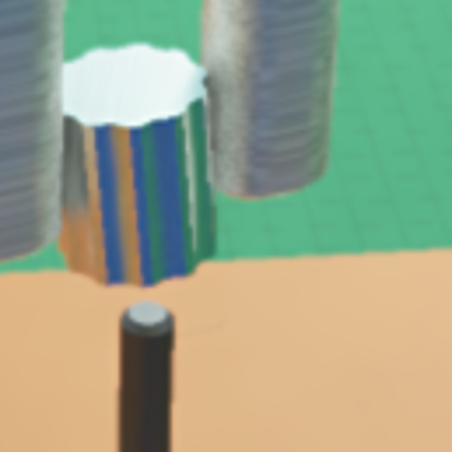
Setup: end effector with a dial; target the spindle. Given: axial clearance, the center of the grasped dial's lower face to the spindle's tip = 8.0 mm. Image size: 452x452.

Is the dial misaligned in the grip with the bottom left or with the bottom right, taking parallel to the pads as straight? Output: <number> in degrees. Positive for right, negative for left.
4
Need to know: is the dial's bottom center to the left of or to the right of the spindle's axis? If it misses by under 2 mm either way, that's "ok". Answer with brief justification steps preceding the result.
Bottom at (138, 244), spindle at (147, 312)
Gap along the axis ≈ 8.0 mm
Pushed straight on, it lands at (137, 315)
Its miss has a component of 10.5 px left
Scale that way ≈ 10.76 px/mm
Offset = 10.5 / 10.76 = 1.0 mm
Answer: ok
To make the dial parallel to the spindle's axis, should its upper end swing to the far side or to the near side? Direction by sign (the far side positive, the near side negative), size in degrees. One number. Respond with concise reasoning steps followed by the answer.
Bottom at (138, 244)
10 mm back along its center line: (131, 150)
If it were straight, that would be at (141, 152)
The difference has a component of 2.0 px to the far side
At about 5.93 px/mm, that's 2.0 / 5.93 = 0.3 mm
Its upper end leans asin(0.3 / 10) = 2° that way, so its bottom points to the near side
Answer: -2
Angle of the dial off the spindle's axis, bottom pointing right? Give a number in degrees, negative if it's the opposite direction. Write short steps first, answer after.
Bottom at (138, 244)
10 mm back along its center line: (131, 150)
If it were straight, that would be at (141, 152)
The difference has a component of 10.0 px left
At about 11.12 px/mm, that's 10.0 / 11.12 = 0.9 mm
Its upper end leans asin(0.9 / 10) = 5° that way, so its bottom points right
Answer: 5
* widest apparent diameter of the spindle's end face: 38 px
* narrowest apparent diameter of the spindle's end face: 22 px
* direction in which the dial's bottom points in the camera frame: [0.12, 0.89, 0.45]
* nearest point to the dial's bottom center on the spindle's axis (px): (149, 241)
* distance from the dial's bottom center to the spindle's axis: 1.1 mm
